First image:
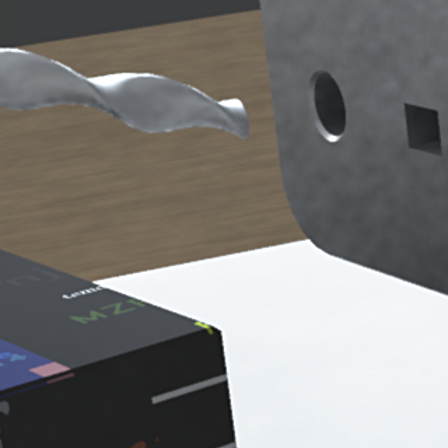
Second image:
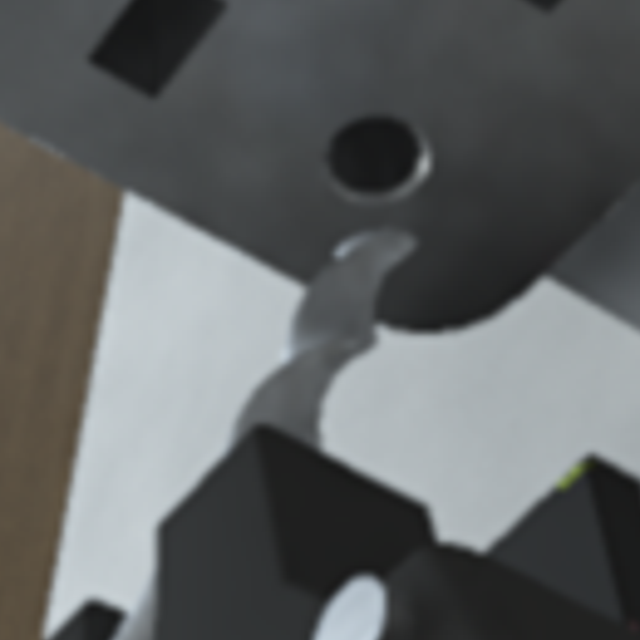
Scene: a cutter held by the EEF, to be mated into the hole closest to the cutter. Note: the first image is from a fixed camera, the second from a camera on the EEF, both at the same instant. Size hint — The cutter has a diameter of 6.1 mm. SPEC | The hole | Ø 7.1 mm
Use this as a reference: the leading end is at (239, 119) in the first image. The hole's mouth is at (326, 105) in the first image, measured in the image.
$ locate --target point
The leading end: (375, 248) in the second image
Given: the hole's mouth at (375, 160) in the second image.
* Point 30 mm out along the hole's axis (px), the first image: (74, 163)
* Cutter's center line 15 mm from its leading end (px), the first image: (112, 97)
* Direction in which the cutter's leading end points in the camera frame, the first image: [0.77, 0.15, 0.62]
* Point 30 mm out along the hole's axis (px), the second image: (404, 439)
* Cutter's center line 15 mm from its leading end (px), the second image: (325, 349)
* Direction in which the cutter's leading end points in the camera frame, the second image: [0.29, -0.58, 0.77]
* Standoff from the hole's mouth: 10.6 mm
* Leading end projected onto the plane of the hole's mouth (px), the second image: (366, 158)
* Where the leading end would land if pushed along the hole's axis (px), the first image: (325, 99)
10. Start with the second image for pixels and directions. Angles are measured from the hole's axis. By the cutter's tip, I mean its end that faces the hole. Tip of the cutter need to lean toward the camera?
Yes
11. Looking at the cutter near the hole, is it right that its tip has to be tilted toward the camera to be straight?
Yes
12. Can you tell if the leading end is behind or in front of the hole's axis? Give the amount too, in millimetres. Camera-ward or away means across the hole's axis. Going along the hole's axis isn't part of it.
0.3 mm in front
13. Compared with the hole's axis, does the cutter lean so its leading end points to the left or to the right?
Right
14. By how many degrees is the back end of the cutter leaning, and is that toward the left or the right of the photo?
15.2°, toward the left.
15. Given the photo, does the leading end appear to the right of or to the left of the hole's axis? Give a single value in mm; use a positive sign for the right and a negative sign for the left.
-0.6
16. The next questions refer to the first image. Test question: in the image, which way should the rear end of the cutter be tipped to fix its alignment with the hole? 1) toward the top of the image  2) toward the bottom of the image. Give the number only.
2
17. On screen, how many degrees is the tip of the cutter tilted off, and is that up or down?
20.0°, down
